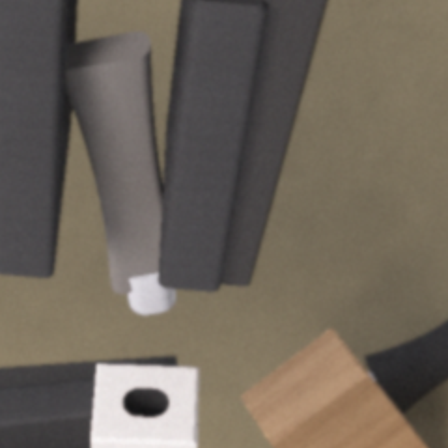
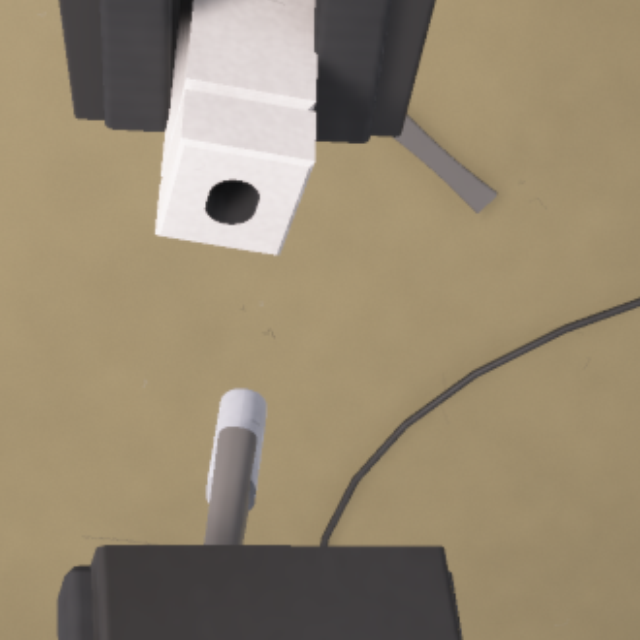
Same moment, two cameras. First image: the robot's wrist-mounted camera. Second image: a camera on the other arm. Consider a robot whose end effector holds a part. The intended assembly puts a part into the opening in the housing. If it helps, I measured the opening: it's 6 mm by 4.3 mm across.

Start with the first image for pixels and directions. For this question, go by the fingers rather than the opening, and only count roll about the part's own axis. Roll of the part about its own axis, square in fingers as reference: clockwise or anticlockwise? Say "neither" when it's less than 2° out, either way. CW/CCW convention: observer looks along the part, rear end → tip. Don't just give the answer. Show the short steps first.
Across its tip, its midline runs from (130, 303) to (175, 296)
Square in the fingers, that would run from (130, 299) to (175, 300)
So it's rolled about 11° anticlockwise
Final answer: anticlockwise

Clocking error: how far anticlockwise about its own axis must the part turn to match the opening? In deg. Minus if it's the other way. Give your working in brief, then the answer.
Across its tip, its midline runs from (130, 303) to (175, 296)
Matched to the opening, that would run from (130, 300) to (175, 299)
So it's rolled about 10° anticlockwise
Final answer: -10

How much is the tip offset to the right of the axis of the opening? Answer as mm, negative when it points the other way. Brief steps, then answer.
Tip at (153, 299), opening at (145, 402)
Gap along the axis ≈ 19.6 mm
Pushed straight in, it lands at (155, 388)
Its miss has a component of 10.0 px to the right
Scale that way ≈ 8.04 px/mm
Offset = 10.0 / 8.04 = 1.2 mm
Final answer: 1.2

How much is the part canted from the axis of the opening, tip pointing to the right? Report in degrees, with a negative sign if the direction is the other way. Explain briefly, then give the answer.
Tip at (153, 299)
30 mm back along its center line: (122, 146)
If it were straight, that would be at (148, 122)
The difference has a component of 27.1 px to the left
At about 10.49 px/mm, that's 27.1 / 10.49 = 2.6 mm
Its rear end leans asin(2.6 / 30) = 5° that way, so its tip points to the right
Final answer: 5

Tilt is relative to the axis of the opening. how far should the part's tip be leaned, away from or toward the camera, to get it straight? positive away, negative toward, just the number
-5°

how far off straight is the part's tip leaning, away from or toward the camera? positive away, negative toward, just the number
+5°
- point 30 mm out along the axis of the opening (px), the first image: (140, 260)
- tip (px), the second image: (243, 408)
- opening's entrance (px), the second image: (232, 202)
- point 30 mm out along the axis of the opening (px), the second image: (212, 519)
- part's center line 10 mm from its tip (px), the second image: (227, 517)
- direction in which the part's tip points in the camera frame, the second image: [0.14, -0.71, 0.69]
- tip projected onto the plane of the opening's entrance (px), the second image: (253, 214)
